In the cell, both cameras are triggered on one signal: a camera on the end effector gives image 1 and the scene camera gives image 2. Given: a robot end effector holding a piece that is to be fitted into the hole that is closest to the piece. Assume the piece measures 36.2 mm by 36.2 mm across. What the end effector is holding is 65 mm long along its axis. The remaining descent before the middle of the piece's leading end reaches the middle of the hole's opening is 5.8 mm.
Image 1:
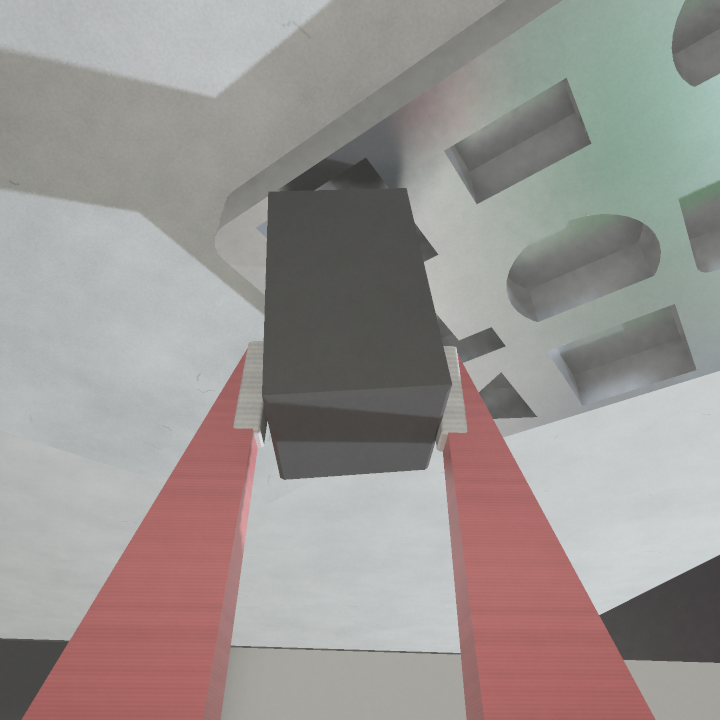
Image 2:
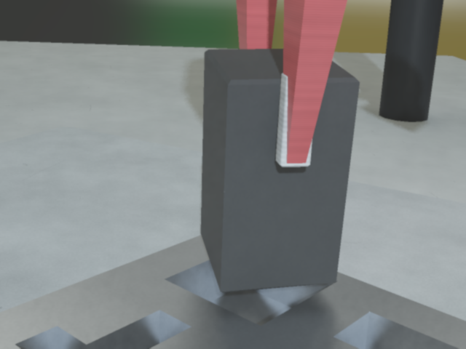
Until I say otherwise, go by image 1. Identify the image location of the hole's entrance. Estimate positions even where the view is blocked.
(349, 241)

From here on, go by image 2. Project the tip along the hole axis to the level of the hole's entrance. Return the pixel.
(263, 275)

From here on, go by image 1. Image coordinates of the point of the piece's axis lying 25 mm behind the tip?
(344, 304)

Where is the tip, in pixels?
(338, 241)

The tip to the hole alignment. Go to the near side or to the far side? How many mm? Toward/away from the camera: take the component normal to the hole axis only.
5 mm to the far side

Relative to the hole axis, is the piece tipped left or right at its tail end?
right

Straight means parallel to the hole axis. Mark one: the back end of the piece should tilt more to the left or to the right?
left

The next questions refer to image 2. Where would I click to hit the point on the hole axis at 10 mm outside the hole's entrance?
(253, 251)

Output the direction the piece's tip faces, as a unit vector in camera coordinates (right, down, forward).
[-0.04, 0.92, 0.40]

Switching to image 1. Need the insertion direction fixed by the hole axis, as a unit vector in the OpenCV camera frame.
[0.00, -0.78, 0.63]

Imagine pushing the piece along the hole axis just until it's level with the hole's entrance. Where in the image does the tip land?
(339, 228)

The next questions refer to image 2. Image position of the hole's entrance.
(251, 280)

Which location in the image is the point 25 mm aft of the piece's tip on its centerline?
(268, 189)

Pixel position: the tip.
(264, 259)

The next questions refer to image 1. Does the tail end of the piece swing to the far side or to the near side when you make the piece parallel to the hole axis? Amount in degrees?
1° to the near side

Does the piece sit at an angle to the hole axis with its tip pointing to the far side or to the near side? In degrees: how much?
1° to the near side

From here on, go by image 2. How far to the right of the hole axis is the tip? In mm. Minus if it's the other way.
+4

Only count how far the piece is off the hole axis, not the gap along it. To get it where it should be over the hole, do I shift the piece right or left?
left

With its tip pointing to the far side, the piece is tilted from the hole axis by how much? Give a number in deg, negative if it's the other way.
+6

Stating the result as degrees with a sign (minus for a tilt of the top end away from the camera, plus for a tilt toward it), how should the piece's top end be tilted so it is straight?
-6°
